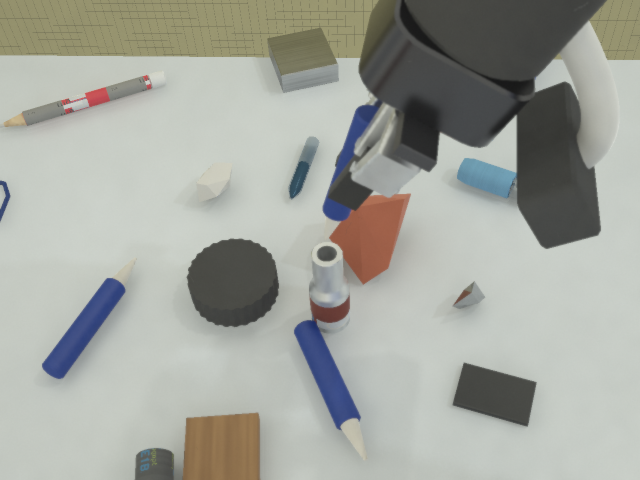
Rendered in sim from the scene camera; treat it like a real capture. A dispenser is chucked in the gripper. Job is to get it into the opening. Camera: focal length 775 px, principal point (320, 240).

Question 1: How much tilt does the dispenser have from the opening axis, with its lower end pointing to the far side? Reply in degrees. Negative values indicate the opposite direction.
1.3
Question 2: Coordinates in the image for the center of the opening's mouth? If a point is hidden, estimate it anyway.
(326, 253)
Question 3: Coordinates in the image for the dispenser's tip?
(325, 238)
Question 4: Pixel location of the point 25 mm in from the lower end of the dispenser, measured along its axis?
(337, 205)
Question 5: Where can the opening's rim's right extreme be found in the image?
(336, 253)
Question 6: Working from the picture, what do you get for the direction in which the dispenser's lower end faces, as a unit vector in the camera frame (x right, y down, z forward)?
[-0.22, 0.61, 0.76]
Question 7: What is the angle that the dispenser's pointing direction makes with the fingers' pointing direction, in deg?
13.5
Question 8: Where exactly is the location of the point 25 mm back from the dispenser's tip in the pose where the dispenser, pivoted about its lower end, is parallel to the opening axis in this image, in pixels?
(323, 204)
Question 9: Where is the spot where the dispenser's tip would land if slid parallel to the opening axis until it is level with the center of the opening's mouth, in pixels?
(326, 253)
